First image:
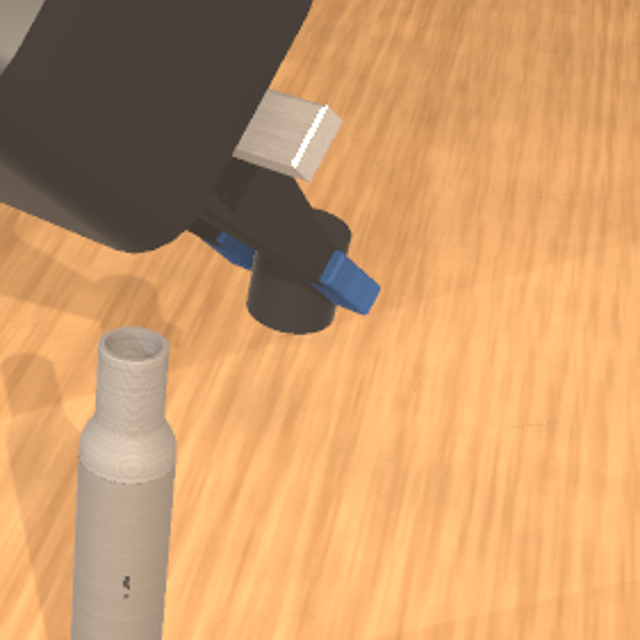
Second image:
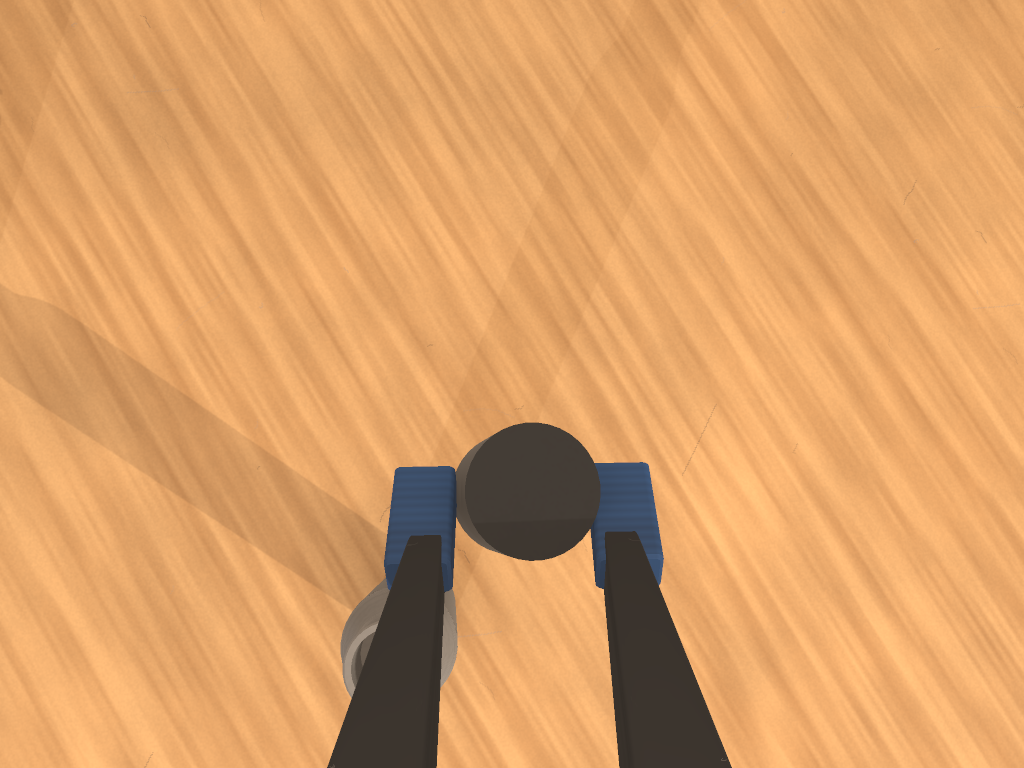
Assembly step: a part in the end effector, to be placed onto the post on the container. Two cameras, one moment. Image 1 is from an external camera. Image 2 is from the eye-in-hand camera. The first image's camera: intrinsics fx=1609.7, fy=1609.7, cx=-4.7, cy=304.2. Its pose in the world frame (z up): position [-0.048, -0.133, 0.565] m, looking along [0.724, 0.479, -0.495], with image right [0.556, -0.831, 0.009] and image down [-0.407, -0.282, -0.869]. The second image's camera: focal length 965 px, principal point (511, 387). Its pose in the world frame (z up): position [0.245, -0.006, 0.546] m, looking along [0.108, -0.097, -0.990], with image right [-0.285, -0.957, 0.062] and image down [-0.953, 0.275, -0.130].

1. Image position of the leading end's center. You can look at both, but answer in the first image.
(289, 310)
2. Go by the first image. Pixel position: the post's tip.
(134, 343)
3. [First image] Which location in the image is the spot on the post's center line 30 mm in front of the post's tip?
(141, 222)
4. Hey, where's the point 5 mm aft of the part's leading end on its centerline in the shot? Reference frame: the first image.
(293, 291)
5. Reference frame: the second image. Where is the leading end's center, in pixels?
(511, 493)
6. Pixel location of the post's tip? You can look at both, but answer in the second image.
(390, 668)
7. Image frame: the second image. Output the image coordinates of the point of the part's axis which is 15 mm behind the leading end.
(526, 491)
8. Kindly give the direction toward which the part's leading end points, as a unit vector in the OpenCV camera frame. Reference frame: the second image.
[-0.15, 0.12, 0.98]
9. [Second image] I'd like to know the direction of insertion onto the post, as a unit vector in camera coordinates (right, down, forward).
[-0.06, 0.13, 0.99]
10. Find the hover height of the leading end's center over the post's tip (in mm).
7.1
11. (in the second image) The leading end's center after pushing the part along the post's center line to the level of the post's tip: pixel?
(508, 494)
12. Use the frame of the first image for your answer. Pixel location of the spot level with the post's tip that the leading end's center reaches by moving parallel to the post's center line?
(286, 337)
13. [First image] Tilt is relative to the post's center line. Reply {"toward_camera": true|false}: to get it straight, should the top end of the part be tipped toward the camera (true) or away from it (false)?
{"toward_camera": false}
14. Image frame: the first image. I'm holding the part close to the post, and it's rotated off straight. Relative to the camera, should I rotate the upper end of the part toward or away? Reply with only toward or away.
away
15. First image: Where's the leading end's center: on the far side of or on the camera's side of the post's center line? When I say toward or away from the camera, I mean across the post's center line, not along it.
far side
